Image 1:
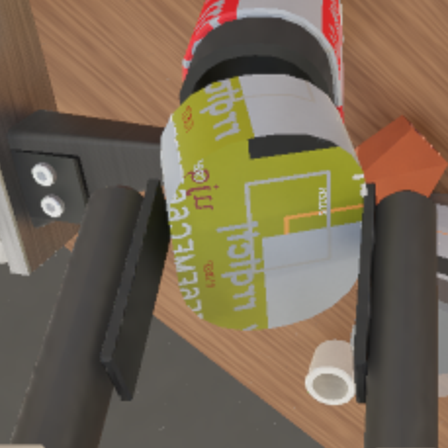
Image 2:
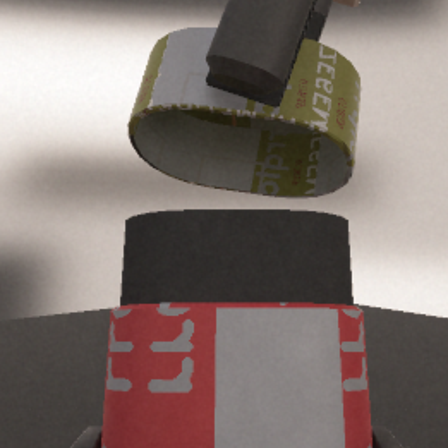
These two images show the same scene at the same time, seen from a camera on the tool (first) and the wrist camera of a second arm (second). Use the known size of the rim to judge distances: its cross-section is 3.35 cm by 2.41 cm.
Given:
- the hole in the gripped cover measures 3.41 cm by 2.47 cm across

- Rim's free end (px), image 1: (260,139)
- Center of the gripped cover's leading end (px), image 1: (256,174)
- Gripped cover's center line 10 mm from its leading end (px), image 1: (267,217)
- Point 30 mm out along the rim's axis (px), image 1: (245,244)
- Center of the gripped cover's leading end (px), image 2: (238,156)
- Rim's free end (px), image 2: (236,225)
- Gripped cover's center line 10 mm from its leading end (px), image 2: (249,104)
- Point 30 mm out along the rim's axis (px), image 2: (236,47)
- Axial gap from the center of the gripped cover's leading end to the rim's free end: 10.9 mm
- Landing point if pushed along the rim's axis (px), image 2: (238,225)
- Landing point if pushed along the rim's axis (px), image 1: (261,141)
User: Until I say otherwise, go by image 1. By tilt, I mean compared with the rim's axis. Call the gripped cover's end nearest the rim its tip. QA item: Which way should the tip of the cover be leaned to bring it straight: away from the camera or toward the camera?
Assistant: The tip should be leaned 7° away from the camera.
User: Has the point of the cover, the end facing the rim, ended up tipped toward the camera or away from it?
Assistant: Toward the camera
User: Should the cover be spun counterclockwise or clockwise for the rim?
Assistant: Counterclockwise
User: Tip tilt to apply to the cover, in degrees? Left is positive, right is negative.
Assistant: -14°
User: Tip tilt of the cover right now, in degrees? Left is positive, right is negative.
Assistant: +14°
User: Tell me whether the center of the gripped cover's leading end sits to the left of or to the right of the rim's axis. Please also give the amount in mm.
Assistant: 0.1 mm right
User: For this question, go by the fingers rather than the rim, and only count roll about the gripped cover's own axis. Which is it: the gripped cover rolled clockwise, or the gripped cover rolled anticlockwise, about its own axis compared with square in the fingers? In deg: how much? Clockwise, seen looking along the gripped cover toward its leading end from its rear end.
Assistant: 2 degrees clockwise
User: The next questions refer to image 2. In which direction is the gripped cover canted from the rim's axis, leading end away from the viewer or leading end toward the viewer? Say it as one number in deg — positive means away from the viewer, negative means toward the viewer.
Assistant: -12
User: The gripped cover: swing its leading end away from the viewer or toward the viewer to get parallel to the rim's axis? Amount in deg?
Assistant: 12 degrees away
